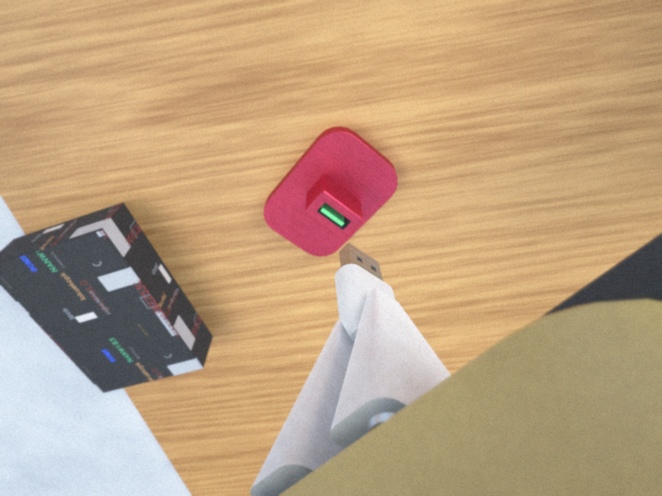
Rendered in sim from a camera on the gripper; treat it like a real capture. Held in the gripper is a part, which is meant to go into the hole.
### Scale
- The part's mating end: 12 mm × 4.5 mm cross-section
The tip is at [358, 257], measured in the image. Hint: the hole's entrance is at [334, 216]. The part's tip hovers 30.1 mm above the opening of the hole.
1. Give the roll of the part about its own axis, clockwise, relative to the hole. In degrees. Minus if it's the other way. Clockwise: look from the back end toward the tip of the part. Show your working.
Across its tip, its midline runs from [353, 261] to [364, 252]
Matched to the hole, that would run from [353, 261] to [364, 252]
So it's rolled about 0°
So: 0
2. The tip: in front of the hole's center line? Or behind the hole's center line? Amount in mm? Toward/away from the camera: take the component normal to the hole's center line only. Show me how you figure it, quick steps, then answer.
Tip at [358, 257], hole at [334, 216]
Gap along the axis ≈ 30.1 mm
Pushed straight in, it lands at [354, 207]
Its miss has a component of 7.5 px toward the viewer
Scale that way ≈ 2.51 px/mm
Offset = 7.5 / 2.51 = 3.0 mm
So: 3.0 mm in front
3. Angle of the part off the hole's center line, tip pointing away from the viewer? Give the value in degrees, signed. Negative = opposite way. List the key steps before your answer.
If it were straight, the part would be seen about 35° from end-on
It's seen about 37° from end-on
Its back end leans 37 - 35 = 2° away from the viewer, so its tip points toward the viewer
So: -2
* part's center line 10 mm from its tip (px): [363, 278]
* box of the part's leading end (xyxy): [338, 241, 379, 271]
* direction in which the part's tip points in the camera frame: [-0.06, -0.58, 0.81]
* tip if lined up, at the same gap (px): [334, 266]
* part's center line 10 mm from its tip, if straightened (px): [360, 277]
